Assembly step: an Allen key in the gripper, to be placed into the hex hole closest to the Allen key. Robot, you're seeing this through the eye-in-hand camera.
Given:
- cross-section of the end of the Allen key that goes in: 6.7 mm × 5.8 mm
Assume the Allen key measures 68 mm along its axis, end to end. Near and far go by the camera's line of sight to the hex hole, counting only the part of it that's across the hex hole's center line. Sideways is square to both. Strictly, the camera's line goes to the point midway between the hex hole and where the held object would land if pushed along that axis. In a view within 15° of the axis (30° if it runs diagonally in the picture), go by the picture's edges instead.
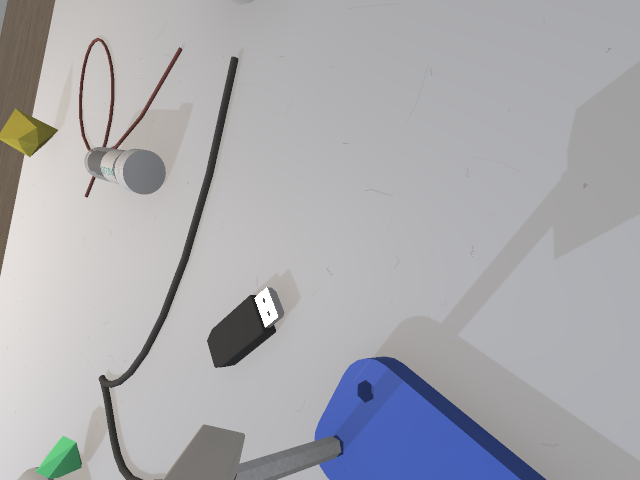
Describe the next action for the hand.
Turn the Allen key 17° clockwise, as seen from its tail end. Then guide it straight in.
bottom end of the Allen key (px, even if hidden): (334, 446)
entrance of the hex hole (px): (336, 446)
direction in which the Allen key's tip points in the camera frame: [0.64, 0.14, 0.75]
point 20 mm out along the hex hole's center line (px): (293, 460)
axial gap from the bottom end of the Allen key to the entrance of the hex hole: 1 mm
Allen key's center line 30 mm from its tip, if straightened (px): (266, 469)
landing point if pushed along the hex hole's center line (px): (336, 445)
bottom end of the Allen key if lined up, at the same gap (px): (334, 446)
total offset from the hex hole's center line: 0 mm
